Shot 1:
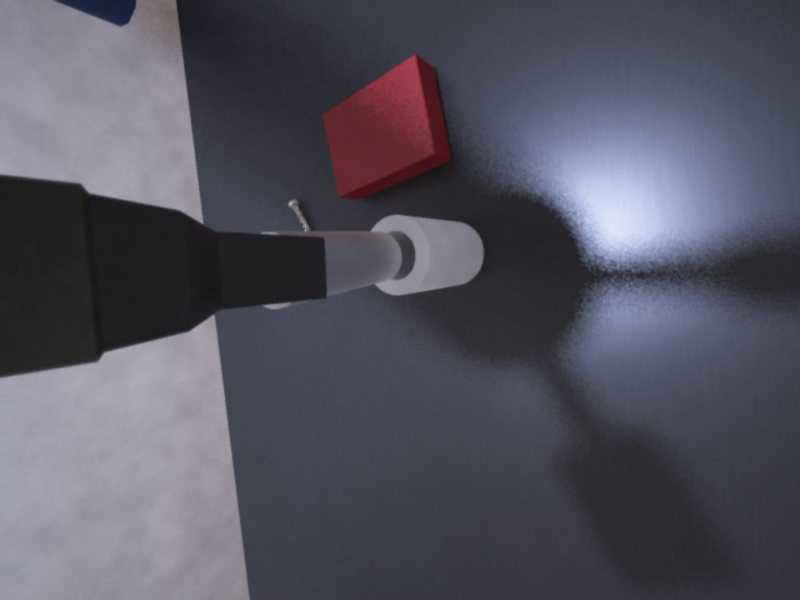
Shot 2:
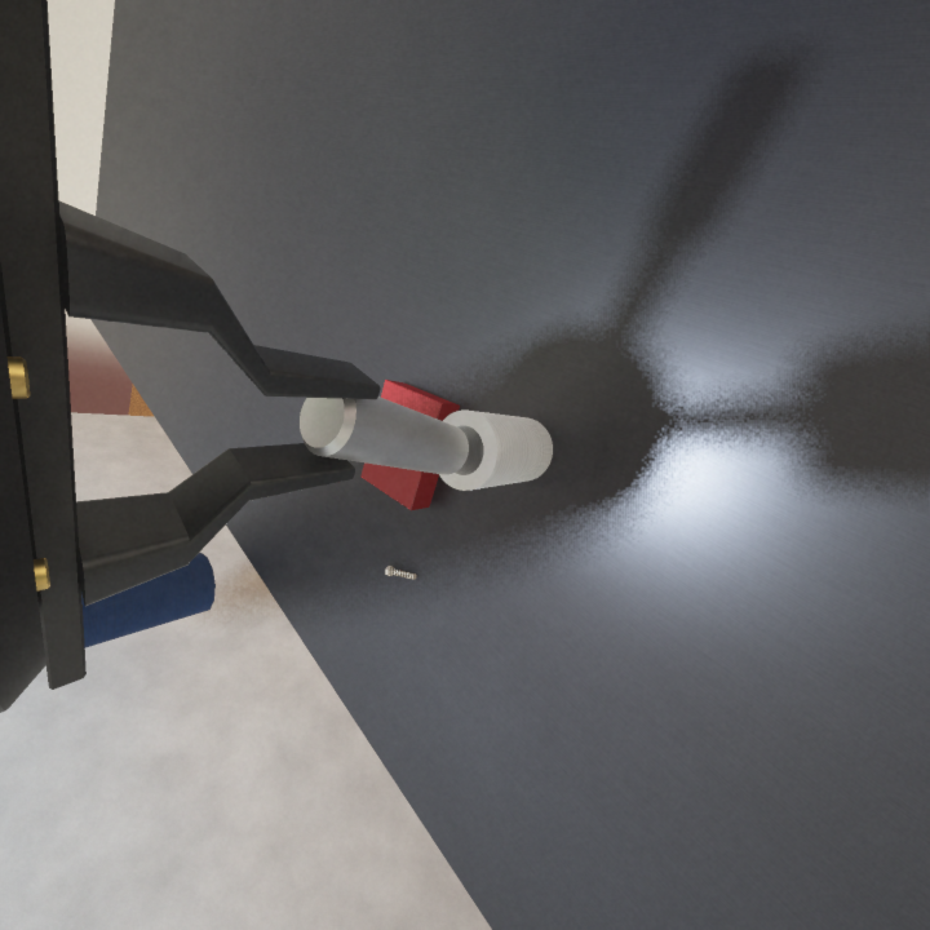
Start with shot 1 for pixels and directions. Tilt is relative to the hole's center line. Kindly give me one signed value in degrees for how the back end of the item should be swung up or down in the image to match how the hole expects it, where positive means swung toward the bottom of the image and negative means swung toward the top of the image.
-3°
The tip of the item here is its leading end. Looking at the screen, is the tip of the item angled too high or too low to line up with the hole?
Too high
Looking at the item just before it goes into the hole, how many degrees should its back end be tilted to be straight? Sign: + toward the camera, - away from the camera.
-11°
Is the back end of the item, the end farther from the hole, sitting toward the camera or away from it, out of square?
Toward the camera
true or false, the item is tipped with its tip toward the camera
false
